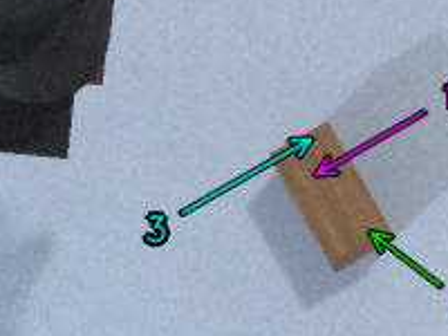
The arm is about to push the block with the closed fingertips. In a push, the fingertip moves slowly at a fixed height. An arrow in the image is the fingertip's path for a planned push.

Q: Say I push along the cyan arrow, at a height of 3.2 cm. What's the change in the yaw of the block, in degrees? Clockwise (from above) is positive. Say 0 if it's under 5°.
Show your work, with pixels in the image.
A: The push goes from (182, 213) to (310, 139).
In the image, it goes mostly right.
The center of mass is at (331, 199). Projected to the push's height, it's at (330, 193).
The push's line passes above the center of mass.
Pushing right, above the center of mass, turns it clockwise.
Answer: 32
